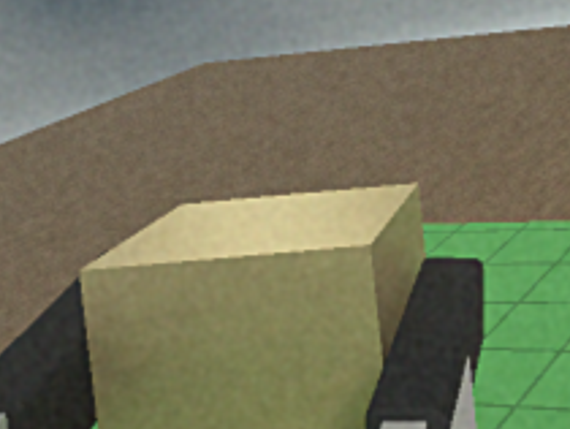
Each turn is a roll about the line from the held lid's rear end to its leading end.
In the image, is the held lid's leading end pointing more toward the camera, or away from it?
away

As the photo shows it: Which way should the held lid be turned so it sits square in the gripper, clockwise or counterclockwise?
clockwise

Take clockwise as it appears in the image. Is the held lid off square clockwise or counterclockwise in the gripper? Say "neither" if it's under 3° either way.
counterclockwise

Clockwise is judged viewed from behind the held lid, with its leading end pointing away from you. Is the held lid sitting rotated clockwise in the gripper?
no
